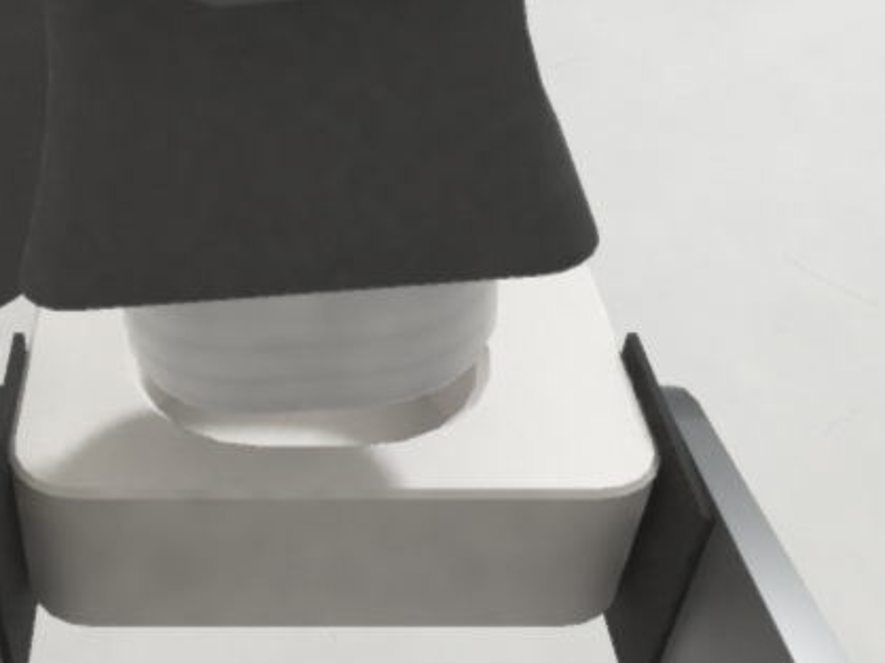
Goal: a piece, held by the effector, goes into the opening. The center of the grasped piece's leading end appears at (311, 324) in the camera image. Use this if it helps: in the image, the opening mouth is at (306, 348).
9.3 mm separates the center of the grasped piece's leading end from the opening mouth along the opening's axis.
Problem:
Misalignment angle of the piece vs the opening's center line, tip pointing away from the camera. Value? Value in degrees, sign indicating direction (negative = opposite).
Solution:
1

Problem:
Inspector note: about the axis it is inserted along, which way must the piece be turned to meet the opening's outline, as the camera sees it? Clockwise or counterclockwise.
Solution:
counterclockwise

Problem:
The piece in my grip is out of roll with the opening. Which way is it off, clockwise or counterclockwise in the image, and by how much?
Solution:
Clockwise, by 2°.

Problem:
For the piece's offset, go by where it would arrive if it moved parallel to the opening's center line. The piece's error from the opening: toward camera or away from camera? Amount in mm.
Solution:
Toward camera, 8.3 mm.

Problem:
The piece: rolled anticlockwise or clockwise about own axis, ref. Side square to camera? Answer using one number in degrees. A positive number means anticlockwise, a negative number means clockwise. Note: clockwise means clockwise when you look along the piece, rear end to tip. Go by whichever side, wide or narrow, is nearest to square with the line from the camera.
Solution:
-2

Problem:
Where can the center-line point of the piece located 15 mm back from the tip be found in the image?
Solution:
(295, 148)

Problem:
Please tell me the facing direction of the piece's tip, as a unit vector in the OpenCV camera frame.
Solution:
[0.12, 0.75, 0.66]

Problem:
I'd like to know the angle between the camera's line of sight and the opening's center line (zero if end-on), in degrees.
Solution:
50

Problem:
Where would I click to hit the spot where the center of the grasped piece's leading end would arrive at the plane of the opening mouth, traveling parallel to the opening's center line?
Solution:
(305, 416)

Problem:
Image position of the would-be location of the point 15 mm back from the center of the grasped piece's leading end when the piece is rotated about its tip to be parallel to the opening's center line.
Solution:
(322, 145)
